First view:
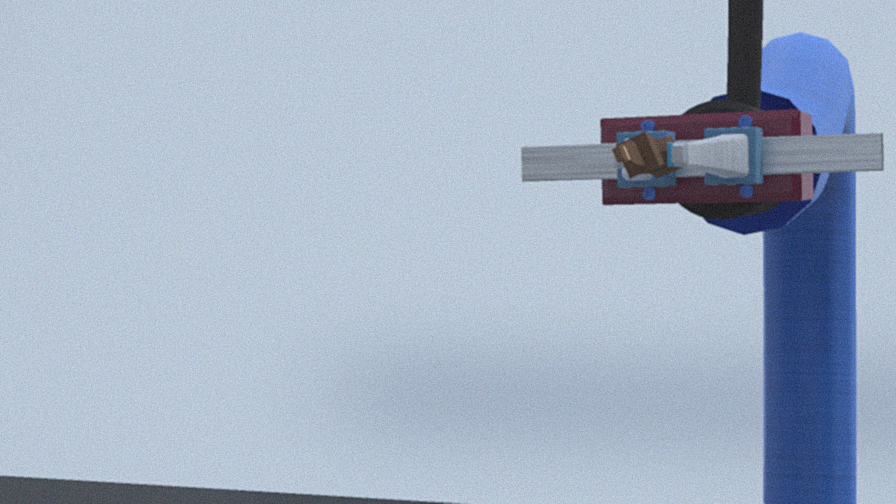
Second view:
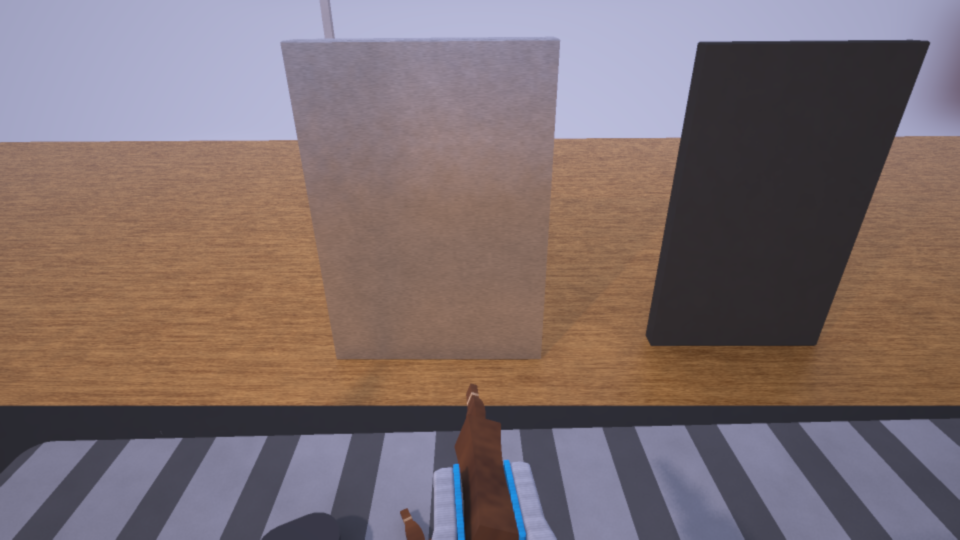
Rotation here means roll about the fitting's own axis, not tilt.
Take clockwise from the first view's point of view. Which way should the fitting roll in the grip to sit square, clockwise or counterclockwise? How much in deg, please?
clockwise, 22°

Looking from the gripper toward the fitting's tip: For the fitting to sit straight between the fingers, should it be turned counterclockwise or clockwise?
counterclockwise

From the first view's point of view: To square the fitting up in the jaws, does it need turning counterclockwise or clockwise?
clockwise
